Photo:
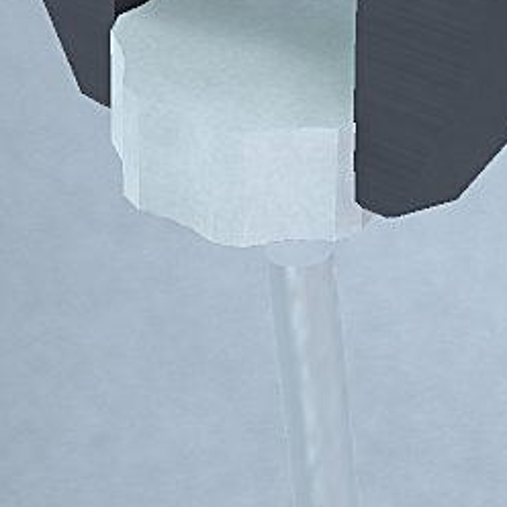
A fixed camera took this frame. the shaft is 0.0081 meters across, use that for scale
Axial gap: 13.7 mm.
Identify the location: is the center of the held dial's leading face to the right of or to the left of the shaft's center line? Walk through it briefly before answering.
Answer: Leading end at (265, 160), shaft at (299, 249)
Gap along the axis ≈ 13.7 mm
Pushed straight on, it lands at (276, 264)
Its miss has a component of 23.7 px left
Scale that way ≈ 8.59 px/mm
Offset = 23.7 / 8.59 = 2.8 mm
=> Left
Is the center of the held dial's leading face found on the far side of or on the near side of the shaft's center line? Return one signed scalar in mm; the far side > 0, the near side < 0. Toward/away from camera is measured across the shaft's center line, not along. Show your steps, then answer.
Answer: Leading end at (265, 160), shaft at (299, 249)
Gap along the axis ≈ 13.7 mm
Pushed straight on, it lands at (276, 264)
Its miss has a component of 12.4 px to the near side
Scale that way ≈ 4.25 px/mm
Offset = 12.4 / 4.25 = 2.9 mm
=> -2.9
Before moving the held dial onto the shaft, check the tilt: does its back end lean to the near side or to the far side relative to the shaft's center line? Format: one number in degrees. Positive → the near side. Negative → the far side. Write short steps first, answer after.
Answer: If it were straight, the held dial would be seen about 62° from end-on
It's seen about 56° from end-on
Its back end leans 62 - 56 = 6° to the near side, so its leading end points to the far side
=> 6
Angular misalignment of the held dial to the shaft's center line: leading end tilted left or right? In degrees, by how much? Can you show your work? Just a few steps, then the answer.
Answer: Leading end at (265, 160)
10 mm back along its center line: (266, 87)
If it were straight, that would be at (256, 82)
The difference has a component of 9.7 px right
At about 8.88 px/mm, that's 9.7 / 8.88 = 1.1 mm
Its back end leans asin(1.1 / 10) = 6° that way, so its leading end points left
=> Left, 6°
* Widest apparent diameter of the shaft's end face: 69 px
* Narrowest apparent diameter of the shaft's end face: 34 px
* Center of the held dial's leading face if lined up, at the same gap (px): (288, 146)
